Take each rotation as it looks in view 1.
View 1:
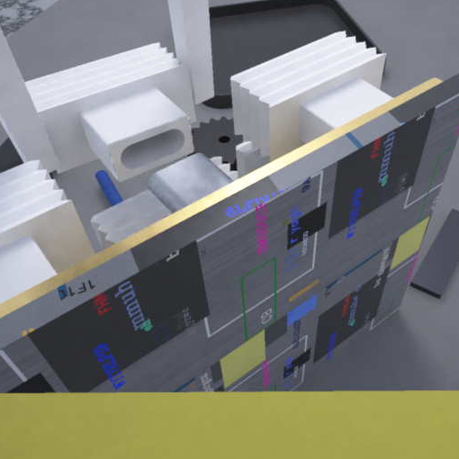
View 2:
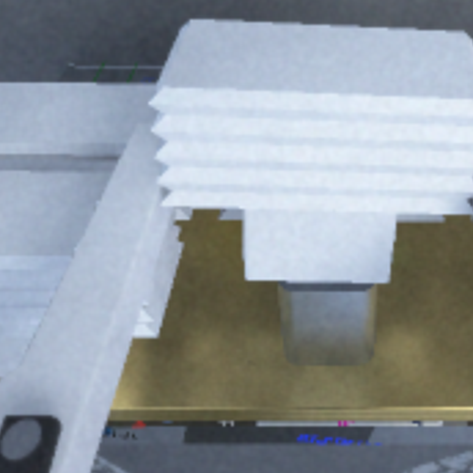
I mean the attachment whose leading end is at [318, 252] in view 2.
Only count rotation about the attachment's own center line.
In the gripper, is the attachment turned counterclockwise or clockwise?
clockwise
